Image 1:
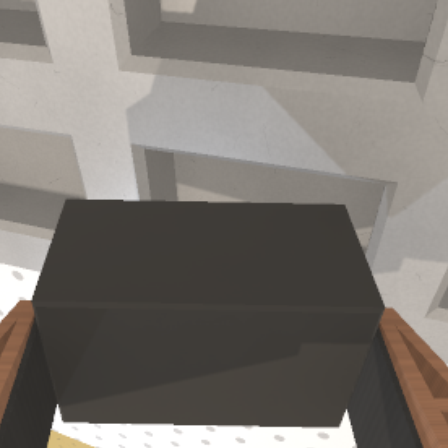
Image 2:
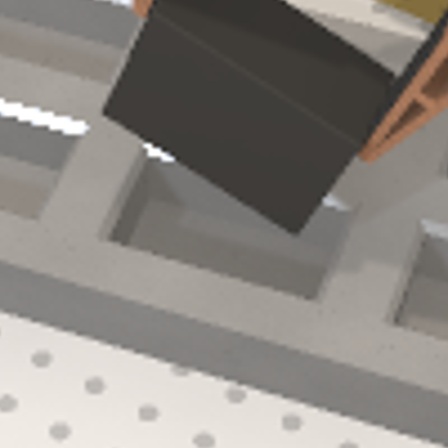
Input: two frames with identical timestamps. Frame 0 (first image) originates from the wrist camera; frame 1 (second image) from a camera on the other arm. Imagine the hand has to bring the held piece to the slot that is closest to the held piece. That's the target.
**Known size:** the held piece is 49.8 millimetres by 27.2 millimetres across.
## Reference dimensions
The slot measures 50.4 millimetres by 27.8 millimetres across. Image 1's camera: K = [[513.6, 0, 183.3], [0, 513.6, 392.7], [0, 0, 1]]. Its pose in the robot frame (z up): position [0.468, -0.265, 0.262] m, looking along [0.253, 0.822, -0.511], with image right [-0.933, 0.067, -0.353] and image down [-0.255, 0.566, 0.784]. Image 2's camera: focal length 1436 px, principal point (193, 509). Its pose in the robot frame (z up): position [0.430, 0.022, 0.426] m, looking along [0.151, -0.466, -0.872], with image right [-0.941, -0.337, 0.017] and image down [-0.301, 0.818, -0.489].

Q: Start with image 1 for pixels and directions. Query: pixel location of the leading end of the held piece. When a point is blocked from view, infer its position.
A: (202, 264)

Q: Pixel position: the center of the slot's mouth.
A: (251, 228)

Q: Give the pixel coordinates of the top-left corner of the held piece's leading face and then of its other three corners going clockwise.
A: (70, 200), (339, 205), (311, 317), (88, 313)

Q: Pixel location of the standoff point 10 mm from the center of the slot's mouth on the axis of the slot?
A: (238, 257)

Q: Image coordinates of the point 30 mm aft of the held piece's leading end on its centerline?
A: (204, 372)

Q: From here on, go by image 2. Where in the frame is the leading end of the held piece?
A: (219, 141)

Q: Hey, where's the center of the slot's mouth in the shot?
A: (230, 219)

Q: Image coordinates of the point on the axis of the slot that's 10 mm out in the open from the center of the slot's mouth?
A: (231, 190)

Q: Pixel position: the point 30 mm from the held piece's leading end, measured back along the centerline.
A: (278, 44)

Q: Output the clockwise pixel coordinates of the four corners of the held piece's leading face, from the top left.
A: (148, 49), (329, 165), (293, 235), (102, 114)

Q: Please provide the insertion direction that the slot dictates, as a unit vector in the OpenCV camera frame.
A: [-0.02, 0.49, 0.87]

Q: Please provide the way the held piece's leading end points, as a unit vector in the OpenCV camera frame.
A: [-0.38, 0.46, 0.80]

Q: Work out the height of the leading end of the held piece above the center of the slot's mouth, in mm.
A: 19.2 mm

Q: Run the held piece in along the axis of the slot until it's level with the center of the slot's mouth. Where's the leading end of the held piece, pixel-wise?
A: (217, 199)

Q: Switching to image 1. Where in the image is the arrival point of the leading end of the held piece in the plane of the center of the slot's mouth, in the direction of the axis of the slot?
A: (231, 206)

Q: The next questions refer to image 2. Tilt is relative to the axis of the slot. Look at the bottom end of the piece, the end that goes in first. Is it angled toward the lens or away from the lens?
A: toward

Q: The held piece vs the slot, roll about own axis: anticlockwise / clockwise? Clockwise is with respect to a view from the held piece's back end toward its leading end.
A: Clockwise

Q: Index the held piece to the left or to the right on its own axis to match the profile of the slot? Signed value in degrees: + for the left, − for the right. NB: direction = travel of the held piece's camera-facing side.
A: -3.2

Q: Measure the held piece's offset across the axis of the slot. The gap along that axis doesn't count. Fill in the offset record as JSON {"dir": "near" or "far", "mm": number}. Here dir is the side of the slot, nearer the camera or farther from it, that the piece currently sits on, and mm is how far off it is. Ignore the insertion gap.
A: {"dir": "far", "mm": 5.8}

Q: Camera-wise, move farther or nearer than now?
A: Nearer

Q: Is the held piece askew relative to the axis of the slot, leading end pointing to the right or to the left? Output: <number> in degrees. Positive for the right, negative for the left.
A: -21.6

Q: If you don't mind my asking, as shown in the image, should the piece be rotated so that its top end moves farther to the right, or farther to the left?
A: Its top end should move 21.6° farther to the left.
